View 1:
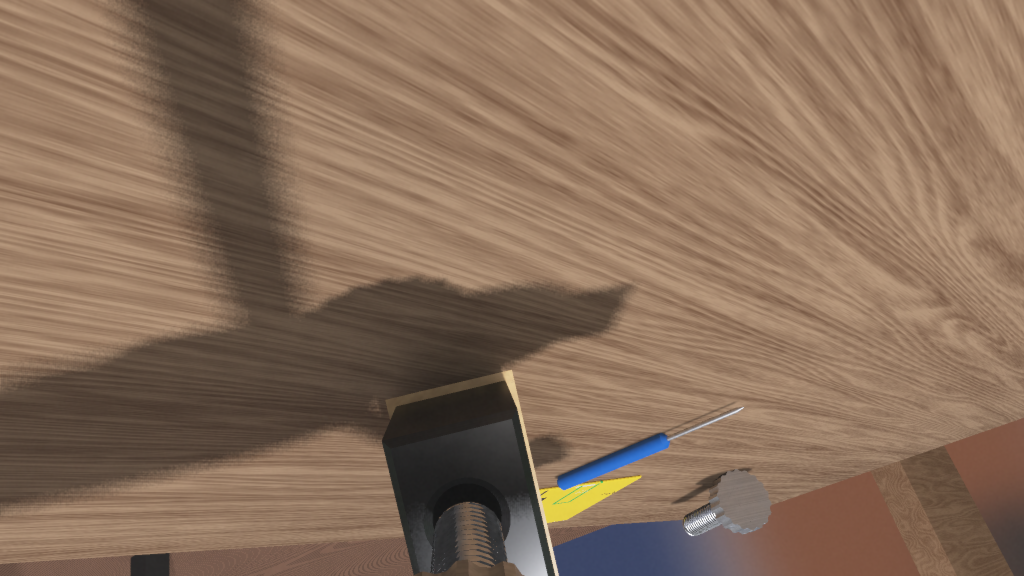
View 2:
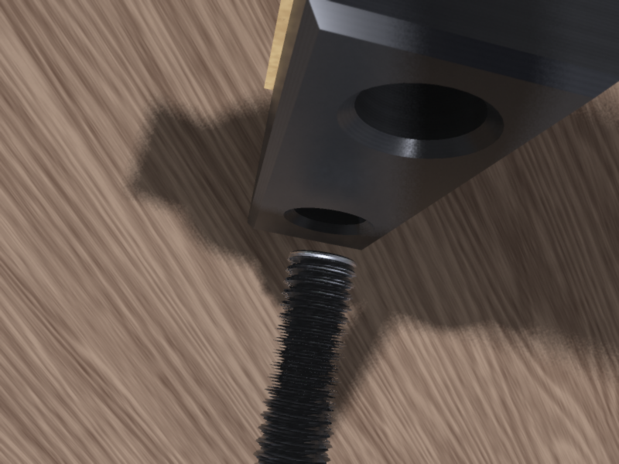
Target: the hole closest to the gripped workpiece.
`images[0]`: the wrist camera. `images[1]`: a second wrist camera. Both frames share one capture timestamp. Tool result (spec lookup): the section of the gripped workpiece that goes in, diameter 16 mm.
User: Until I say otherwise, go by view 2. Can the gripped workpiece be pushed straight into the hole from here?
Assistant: Yes. It's lined up and straight, so guide it straight in.
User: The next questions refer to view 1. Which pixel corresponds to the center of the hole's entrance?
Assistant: (467, 520)
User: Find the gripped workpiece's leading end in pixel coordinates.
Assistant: (467, 534)
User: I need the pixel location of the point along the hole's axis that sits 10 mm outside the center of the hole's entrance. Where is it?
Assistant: (468, 536)
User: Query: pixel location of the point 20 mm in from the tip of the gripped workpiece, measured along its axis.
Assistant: (469, 572)
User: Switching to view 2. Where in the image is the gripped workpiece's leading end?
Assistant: (323, 258)
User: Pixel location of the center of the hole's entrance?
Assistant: (328, 222)
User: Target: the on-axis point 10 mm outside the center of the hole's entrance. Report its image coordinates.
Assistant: (322, 265)
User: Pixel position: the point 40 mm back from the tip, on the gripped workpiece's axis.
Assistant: (293, 447)
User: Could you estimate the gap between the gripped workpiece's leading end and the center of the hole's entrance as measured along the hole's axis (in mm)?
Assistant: 8 mm
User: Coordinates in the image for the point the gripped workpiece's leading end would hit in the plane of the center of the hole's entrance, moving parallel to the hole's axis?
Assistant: (328, 222)
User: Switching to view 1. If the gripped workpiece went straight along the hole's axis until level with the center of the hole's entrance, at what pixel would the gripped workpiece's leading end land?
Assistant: (467, 520)
